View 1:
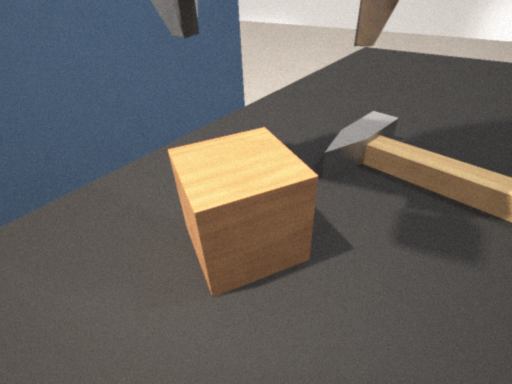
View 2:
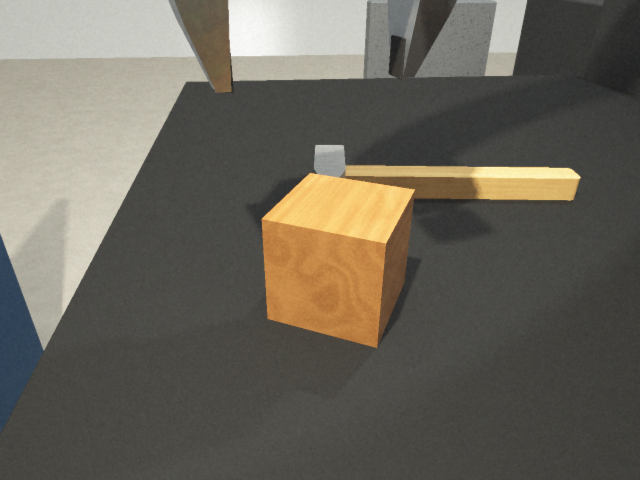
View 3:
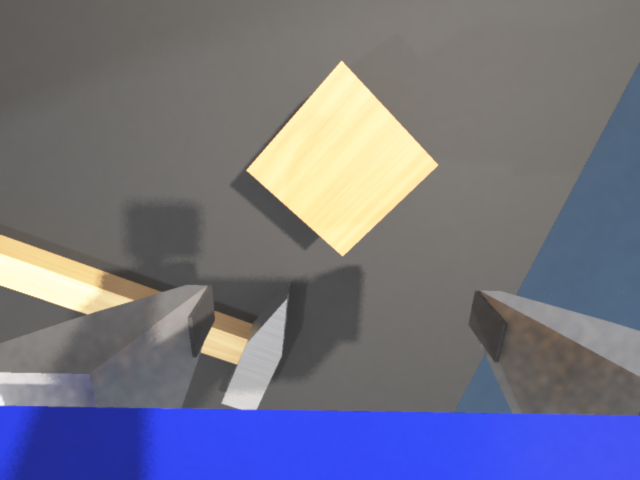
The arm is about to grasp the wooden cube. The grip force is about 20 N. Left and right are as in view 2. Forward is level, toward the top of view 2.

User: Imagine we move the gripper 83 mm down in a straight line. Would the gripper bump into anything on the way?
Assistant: No.
